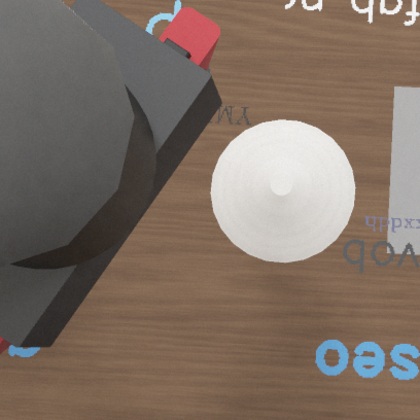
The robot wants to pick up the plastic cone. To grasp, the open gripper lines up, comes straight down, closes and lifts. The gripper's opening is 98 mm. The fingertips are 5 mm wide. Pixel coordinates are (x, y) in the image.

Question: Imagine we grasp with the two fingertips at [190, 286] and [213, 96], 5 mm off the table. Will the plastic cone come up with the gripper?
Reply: No
